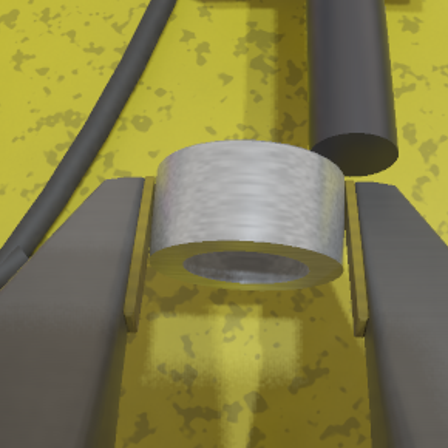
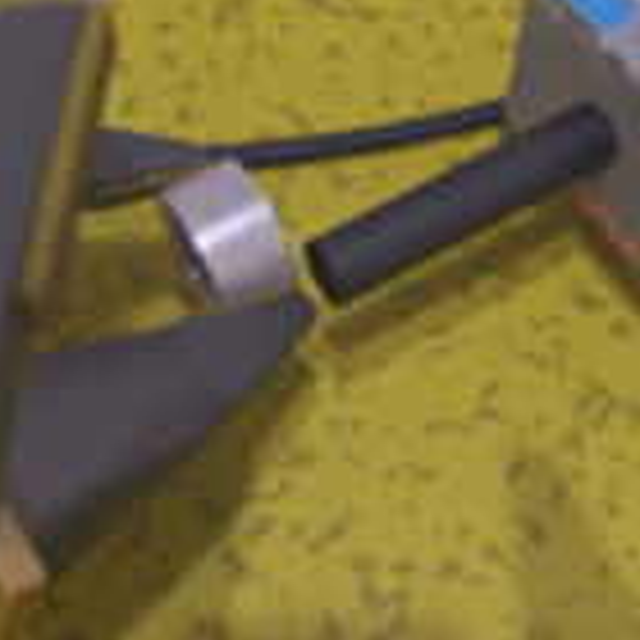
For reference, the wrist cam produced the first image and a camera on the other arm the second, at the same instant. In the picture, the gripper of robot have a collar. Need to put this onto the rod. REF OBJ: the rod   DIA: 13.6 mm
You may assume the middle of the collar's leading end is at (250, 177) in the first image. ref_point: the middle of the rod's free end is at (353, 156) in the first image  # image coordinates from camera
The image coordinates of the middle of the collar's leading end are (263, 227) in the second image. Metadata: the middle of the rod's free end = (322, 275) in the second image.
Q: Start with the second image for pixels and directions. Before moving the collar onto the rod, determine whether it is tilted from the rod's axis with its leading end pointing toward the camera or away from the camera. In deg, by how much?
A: Toward, 6°

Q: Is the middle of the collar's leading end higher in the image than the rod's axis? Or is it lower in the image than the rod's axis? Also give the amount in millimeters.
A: Higher, 12.5 mm

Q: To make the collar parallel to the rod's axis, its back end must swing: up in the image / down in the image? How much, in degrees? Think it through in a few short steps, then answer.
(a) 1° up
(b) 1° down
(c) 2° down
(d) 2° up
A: Leading end at (263, 227)
10 mm back along its center line: (214, 253)
If it were straight, that would be at (215, 251)
The difference has a component of 1.5 px down in the image
At about 5.58 px/mm, that's 1.5 / 5.58 = 0.3 mm
Its back end leans asin(0.3 / 10) = 2° that way, so its leading end points up in the image
Final answer: d

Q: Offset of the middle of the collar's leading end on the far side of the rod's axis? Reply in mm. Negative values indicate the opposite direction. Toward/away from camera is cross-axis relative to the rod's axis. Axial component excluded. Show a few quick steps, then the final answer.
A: The second image: leading end at (263, 227), rod at (322, 275)
The first image: leading end at (250, 177), rod at (353, 156)
Let g be the gap along the axis, d the offset away from the second image's camera, and s the offset downward in the second image
s ≈ -12.5 mm
In the second image it looks 5.6 mm out along the axis: 0.95 g + 0.32 d + 0.01 s = 5.6
In the first image it looks -15.6 mm across the axis (right is positive): -0.6 d + 0.8 s = -15.6
Solving: g = 2.9 mm, d = 9.3 mm
Final answer: 9.3
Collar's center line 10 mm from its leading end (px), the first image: (247, 241)
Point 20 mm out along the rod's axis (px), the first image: (358, 281)
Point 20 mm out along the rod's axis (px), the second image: (223, 326)
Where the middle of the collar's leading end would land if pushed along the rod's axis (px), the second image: (276, 220)
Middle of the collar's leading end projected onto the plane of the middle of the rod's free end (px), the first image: (251, 161)
